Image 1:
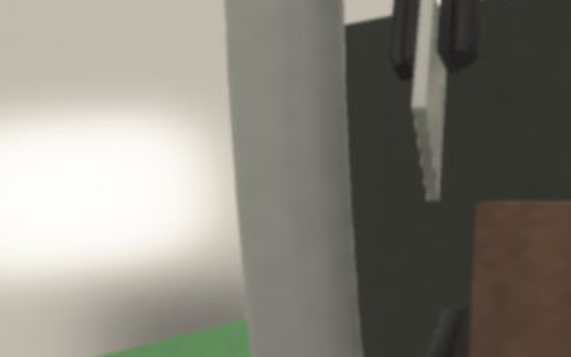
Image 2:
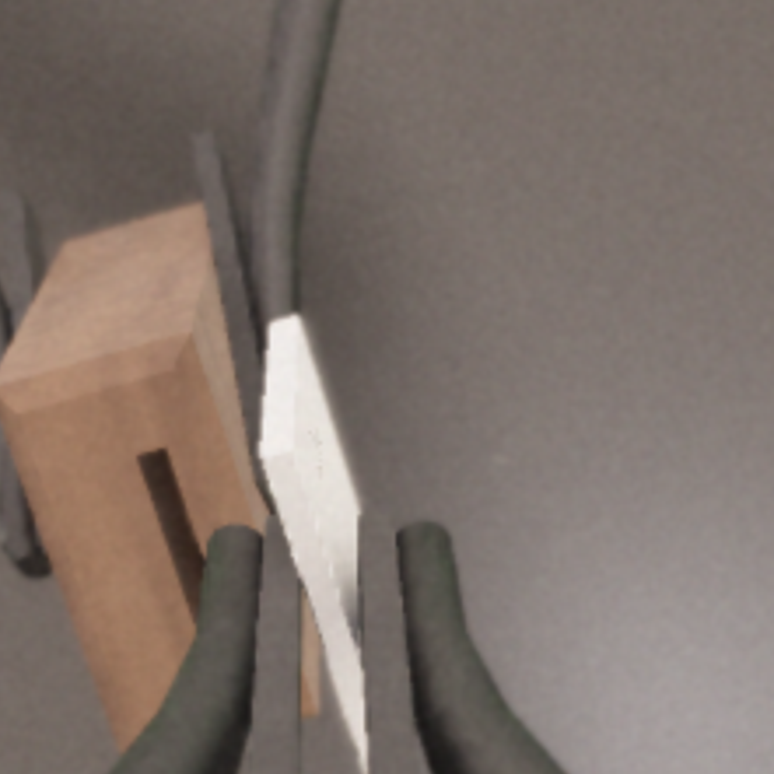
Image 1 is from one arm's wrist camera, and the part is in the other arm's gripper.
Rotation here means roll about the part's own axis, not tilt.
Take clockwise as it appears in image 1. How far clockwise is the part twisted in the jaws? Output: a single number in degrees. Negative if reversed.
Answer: 16
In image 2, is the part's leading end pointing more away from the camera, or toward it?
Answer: away
